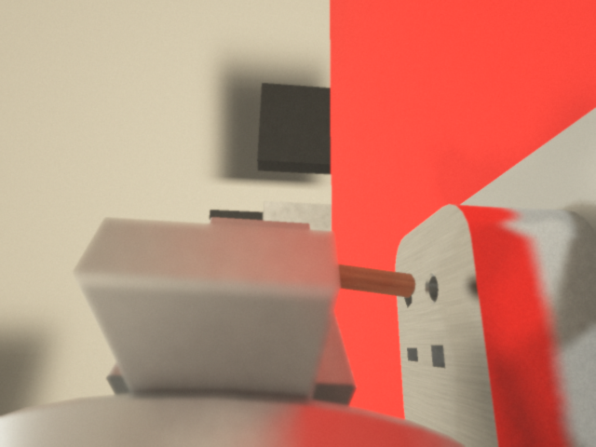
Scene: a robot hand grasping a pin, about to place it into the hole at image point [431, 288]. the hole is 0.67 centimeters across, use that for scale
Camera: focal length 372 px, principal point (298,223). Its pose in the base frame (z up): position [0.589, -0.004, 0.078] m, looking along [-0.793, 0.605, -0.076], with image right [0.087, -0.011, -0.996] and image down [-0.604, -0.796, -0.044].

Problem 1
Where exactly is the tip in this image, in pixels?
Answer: (412,286)
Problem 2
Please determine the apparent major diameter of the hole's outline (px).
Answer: 26
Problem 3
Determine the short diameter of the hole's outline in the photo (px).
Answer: 11
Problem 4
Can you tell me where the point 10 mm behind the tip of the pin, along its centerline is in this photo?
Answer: (372,280)
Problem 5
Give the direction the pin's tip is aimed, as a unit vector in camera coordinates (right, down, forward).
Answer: [0.99, 0.14, 0.03]
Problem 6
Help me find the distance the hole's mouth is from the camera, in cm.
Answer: 10.6 cm
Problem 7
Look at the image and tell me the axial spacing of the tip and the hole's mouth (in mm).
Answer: 7.6
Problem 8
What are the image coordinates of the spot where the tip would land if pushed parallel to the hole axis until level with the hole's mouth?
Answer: (442,287)
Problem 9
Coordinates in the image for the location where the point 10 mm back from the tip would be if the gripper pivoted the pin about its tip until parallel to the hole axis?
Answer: (372,284)
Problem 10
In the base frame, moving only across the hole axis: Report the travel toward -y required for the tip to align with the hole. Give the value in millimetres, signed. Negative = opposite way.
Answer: -2.4
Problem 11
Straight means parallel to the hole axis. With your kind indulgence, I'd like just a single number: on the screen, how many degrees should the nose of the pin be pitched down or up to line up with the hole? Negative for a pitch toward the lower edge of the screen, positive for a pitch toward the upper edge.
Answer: +6°
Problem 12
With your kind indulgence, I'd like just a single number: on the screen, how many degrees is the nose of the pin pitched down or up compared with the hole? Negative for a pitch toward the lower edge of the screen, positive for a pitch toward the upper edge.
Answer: -6°
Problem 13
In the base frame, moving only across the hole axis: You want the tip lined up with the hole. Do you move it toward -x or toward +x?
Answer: -x
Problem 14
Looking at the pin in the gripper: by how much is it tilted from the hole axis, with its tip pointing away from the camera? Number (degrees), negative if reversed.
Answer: -2
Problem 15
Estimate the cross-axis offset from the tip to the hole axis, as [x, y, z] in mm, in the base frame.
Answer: [-5.5, 2.4, 0.0]
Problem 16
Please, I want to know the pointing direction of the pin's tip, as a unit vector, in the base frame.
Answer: [-0.02, -0.10, -0.99]
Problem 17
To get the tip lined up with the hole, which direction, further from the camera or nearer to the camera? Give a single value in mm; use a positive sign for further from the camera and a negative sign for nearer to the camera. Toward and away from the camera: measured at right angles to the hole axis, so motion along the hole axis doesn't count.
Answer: +6.0
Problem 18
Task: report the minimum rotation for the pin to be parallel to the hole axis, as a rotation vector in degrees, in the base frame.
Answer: [6, -1, 0]
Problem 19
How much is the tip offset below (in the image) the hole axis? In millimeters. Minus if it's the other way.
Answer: -0.5
